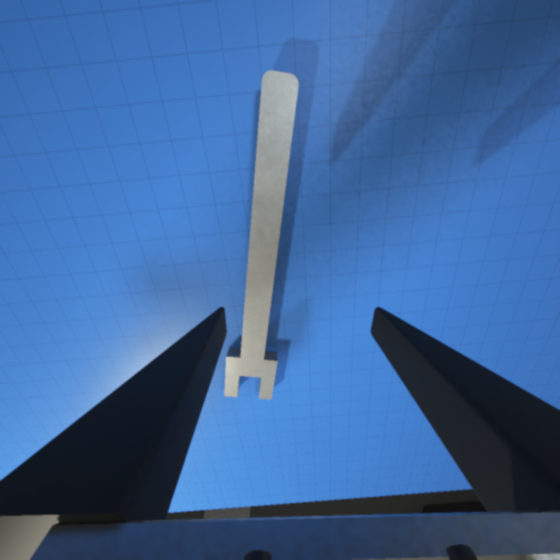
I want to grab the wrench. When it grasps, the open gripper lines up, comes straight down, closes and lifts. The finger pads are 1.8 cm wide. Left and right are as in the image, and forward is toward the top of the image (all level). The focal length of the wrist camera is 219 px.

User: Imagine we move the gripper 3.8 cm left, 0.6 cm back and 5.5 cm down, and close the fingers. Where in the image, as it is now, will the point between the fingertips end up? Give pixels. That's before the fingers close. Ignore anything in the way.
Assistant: (244, 290)

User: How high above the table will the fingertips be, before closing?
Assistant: 0.8 cm

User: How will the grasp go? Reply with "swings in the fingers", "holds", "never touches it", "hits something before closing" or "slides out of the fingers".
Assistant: holds
